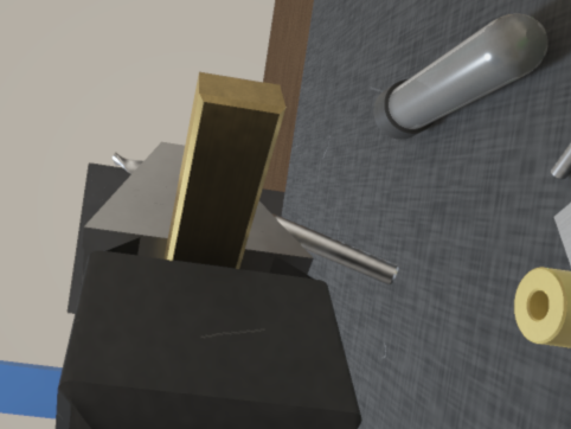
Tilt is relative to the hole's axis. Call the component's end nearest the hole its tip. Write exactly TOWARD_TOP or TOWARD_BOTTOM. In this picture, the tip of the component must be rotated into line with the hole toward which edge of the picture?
TOWARD_TOP
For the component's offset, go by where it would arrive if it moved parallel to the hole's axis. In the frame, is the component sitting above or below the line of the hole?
Above
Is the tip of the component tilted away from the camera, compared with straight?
No
